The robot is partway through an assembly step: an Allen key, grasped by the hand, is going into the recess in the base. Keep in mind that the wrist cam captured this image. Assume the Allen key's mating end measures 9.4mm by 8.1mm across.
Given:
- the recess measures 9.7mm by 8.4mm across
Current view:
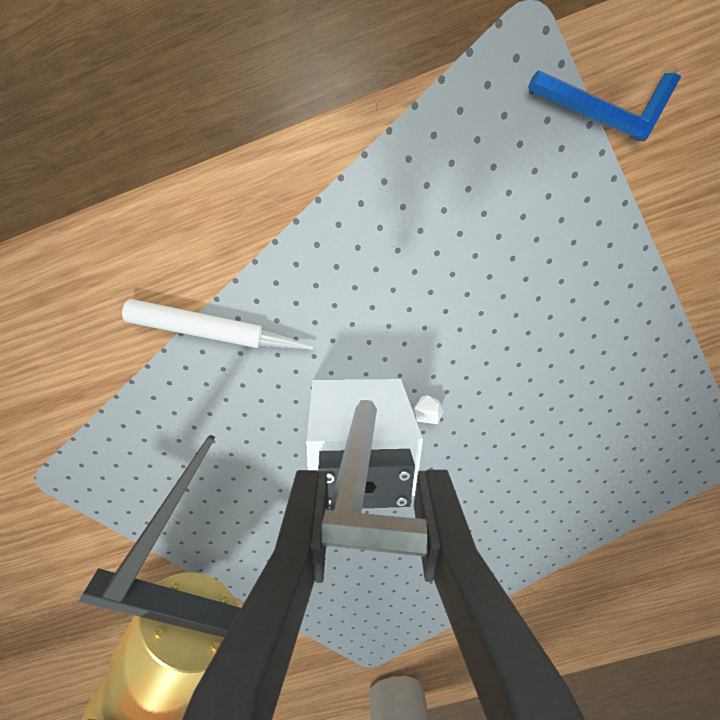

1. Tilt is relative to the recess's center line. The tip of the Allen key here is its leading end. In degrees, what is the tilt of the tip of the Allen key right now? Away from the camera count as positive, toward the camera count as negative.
+3°
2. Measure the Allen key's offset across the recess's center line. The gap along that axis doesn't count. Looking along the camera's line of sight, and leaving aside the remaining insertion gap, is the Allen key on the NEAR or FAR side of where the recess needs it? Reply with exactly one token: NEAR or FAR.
NEAR
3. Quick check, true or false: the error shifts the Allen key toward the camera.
True
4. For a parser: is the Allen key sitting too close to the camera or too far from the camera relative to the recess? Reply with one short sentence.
It is too close to the camera.
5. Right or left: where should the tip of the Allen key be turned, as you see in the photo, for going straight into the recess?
left
